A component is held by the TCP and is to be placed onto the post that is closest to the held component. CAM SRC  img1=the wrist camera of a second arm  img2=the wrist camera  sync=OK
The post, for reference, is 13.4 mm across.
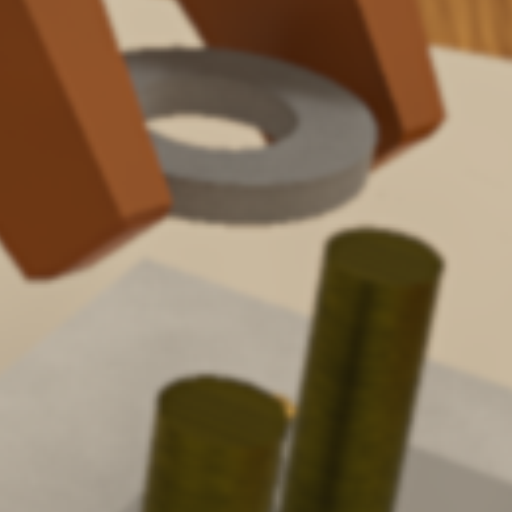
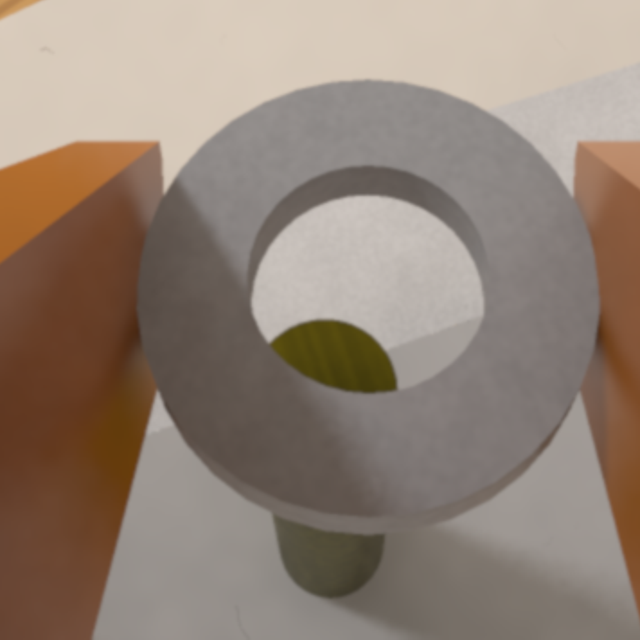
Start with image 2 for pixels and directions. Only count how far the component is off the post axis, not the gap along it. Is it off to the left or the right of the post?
right
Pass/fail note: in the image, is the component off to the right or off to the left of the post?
Off to the right
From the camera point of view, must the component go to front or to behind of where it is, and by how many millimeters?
To behind, 3.8 mm
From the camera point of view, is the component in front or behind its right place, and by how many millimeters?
In front, 3.8 mm
